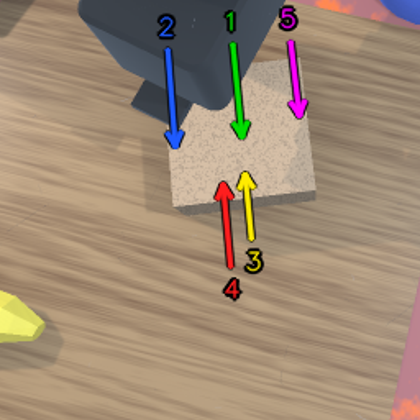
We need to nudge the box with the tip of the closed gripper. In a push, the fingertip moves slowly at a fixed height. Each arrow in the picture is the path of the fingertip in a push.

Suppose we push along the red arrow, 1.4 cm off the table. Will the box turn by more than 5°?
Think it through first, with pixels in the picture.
The push goes from [230, 266] to [223, 184].
In the picture, it goes mostly up.
The center of mass is at [241, 138].
The push's line passes left of the center of mass.
Pushing up, left of the center of mass, turns it clockwise.
Answer: Yes
